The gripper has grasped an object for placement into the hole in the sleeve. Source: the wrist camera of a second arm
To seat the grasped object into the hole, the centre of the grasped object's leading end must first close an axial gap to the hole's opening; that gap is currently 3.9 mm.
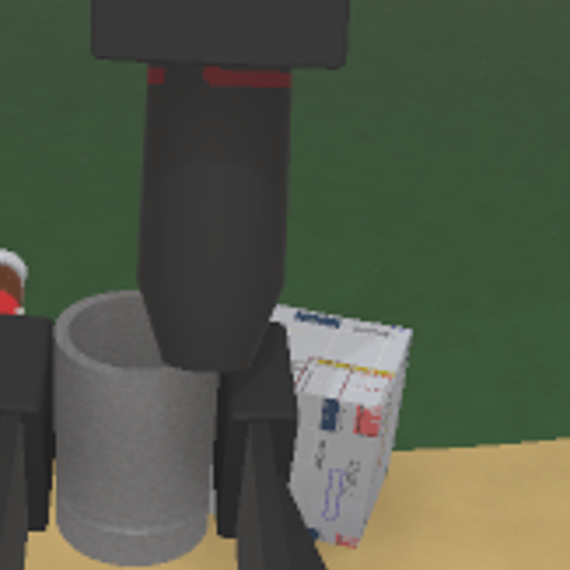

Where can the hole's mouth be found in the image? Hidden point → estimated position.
(137, 331)
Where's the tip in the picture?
(206, 362)
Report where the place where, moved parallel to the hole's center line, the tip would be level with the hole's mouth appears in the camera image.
(205, 388)
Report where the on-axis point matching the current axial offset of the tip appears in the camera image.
(138, 306)
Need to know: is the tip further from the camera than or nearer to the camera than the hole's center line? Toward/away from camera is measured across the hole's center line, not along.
nearer
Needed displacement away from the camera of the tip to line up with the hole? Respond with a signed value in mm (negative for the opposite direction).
11.5
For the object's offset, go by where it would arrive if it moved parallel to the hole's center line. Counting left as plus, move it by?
7.9 mm
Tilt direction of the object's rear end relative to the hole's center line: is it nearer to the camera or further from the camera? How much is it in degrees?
further, 22°
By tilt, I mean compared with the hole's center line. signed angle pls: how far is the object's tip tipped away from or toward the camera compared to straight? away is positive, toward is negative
-22°
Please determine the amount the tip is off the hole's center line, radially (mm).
13.9 mm
